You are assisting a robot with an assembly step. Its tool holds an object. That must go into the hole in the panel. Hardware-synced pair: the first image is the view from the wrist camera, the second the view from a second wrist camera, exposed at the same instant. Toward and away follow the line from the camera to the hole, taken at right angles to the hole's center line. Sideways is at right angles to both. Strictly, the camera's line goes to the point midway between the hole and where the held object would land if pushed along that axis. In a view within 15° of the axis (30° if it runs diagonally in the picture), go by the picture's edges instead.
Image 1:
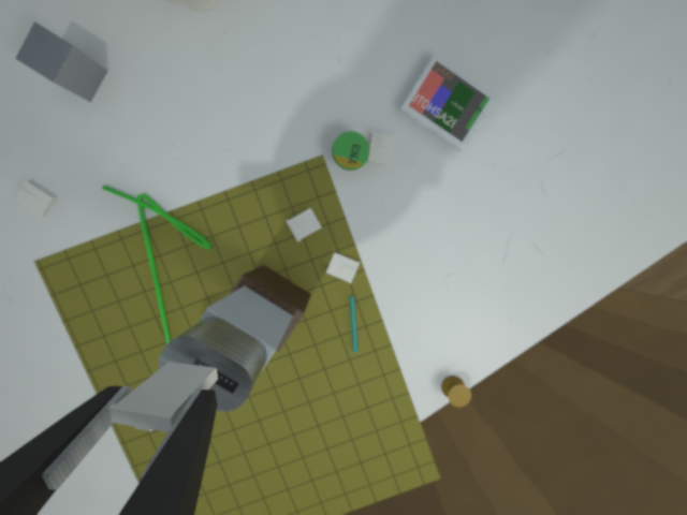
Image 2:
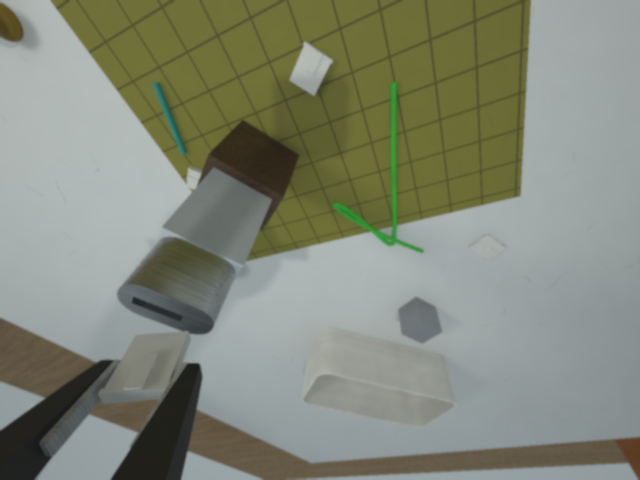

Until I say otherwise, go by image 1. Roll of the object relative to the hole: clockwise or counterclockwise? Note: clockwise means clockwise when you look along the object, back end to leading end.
Counterclockwise
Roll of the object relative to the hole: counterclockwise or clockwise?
Counterclockwise
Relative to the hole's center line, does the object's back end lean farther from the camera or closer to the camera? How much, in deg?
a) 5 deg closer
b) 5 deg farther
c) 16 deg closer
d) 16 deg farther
d
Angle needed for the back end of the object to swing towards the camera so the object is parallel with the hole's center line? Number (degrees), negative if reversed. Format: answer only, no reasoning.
+16
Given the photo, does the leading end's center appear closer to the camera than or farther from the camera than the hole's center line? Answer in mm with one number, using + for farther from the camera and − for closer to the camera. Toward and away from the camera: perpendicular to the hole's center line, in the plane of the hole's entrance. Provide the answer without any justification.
-2
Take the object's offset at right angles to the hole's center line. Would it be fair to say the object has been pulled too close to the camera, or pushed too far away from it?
pulled
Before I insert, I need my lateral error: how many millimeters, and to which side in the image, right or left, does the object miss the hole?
8 mm, left
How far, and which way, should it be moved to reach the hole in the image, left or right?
8 mm right
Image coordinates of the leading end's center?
(193, 369)
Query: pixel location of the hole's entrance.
(214, 376)
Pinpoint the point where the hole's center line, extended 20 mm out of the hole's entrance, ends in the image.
(192, 402)
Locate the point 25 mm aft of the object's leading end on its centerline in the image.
(141, 418)
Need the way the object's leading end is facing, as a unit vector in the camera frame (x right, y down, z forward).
[0.18, -0.27, 0.95]
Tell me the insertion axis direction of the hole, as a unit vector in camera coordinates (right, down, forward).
[-0.03, -0.09, 1.00]
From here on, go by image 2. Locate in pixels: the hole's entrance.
(157, 309)
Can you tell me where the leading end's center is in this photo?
(164, 336)
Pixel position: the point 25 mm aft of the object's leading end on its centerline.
(137, 393)
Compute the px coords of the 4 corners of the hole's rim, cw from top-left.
(133, 296), (183, 316), (180, 321), (131, 303)
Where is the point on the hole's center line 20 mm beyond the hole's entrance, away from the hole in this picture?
(128, 354)
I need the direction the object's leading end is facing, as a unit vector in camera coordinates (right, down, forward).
[-0.11, -0.48, 0.87]
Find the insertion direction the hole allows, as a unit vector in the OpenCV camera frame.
[0.09, -0.64, 0.76]
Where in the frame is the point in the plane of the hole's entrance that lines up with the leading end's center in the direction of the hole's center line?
(173, 319)
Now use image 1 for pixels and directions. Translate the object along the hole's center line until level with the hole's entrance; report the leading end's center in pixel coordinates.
(202, 361)
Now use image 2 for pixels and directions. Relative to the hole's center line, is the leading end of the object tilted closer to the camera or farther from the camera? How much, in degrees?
Farther, 16 deg
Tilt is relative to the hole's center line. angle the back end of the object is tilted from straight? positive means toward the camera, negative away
+16°
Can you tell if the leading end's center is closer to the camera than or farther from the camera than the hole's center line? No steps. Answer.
Farther
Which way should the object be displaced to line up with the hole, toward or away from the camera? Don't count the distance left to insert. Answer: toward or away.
toward
